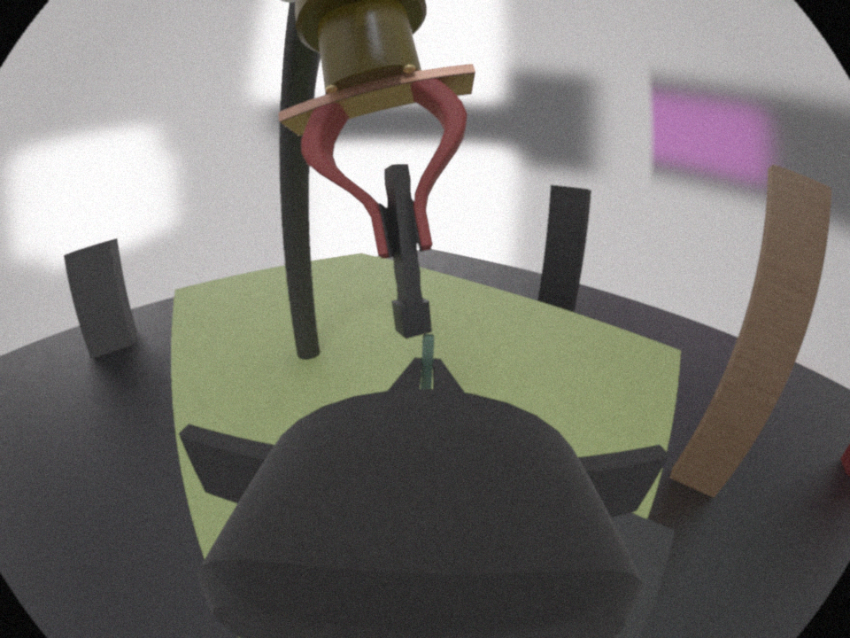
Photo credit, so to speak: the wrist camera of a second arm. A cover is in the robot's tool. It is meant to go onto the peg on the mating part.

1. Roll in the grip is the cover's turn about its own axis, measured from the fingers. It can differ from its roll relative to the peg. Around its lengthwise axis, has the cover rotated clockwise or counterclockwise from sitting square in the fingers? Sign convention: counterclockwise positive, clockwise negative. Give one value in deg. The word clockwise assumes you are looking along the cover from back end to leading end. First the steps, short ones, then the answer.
Across its leading end, its midline runs from [399, 334] to [426, 328]
Square in the fingers, that would run from [398, 332] to [427, 330]
So it's rolled about 27° counterclockwise
Answer: 27
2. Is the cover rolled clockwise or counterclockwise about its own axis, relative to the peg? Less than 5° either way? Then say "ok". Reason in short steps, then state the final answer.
Across its leading end, its midline runs from [399, 334] to [426, 328]
Matched to the peg, that would run from [398, 332] to [427, 330]
So it's rolled about 26° counterclockwise
Answer: Counterclockwise
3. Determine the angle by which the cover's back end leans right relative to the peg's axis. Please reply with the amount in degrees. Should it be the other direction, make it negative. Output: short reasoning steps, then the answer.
Leading end at [413, 331]
50 mm back along its center line: [401, 221]
If it were straight, that would be at [416, 220]
The difference has a component of 15.6 px left
At about 2.37 px/mm, that's 15.6 / 2.37 = 6.6 mm
Its back end leans asin(6.6 / 50) = 8° that way, so its leading end points right
Answer: -8
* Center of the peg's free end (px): [428, 335]
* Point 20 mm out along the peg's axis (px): [430, 293]
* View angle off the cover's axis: 69°
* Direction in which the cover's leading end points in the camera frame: [0.10, 0.94, 0.33]
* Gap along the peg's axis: 1.3 mm
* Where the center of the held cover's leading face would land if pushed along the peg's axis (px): [413, 333]
